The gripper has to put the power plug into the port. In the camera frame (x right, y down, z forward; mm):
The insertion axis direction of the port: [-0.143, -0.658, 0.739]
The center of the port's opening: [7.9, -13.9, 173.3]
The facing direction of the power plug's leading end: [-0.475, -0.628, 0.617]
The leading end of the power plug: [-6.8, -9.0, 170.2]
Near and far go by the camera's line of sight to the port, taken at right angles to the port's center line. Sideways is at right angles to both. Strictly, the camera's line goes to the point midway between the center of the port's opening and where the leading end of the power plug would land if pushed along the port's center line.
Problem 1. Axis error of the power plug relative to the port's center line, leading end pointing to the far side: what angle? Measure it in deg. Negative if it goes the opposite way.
-7

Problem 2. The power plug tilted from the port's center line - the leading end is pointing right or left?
left

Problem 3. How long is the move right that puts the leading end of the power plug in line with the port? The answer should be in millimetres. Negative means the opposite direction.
15.5
